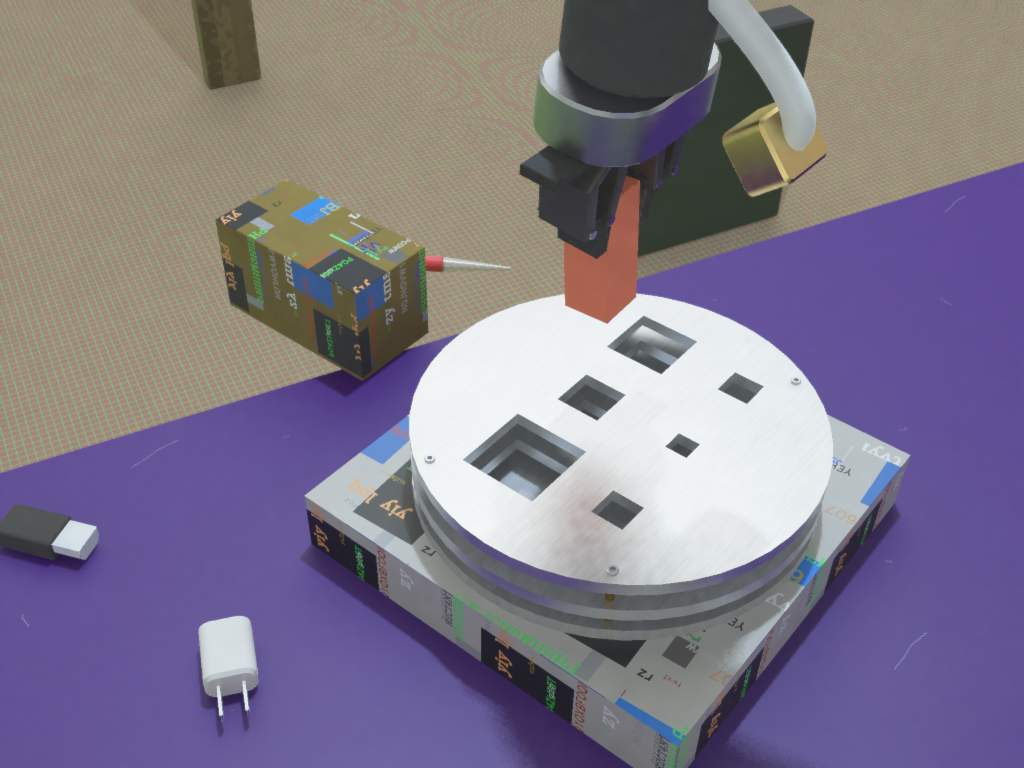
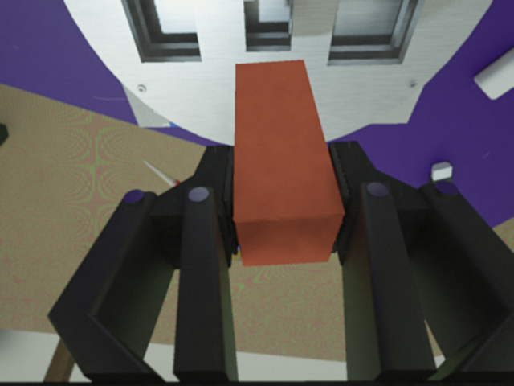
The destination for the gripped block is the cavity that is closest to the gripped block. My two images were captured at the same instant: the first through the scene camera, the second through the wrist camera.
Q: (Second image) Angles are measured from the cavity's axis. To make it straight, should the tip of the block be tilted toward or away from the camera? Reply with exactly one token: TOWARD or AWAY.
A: AWAY
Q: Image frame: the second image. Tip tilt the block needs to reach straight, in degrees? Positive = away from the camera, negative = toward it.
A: +2.4°
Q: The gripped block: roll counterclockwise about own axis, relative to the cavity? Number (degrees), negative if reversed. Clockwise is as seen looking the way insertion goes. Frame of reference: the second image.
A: 1.3
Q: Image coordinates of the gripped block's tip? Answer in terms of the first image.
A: [600, 302]
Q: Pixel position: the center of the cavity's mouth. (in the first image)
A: [591, 397]
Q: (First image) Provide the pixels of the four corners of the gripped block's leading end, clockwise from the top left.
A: [566, 306], [594, 281], [634, 298], [607, 324]
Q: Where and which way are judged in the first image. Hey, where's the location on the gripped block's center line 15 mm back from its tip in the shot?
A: [600, 278]
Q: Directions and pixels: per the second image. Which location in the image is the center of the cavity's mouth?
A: [268, 27]
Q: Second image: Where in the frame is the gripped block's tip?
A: [269, 91]
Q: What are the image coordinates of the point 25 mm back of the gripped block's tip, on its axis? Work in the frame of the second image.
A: [274, 130]
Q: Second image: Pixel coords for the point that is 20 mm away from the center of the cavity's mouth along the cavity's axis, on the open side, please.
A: [269, 43]
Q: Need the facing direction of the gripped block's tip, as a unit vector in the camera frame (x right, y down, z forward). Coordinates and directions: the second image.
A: [-0.04, -0.79, 0.61]
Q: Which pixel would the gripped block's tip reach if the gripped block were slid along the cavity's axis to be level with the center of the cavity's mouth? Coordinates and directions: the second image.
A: [266, 27]
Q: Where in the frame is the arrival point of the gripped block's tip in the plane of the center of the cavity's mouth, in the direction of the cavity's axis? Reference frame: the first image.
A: [593, 396]
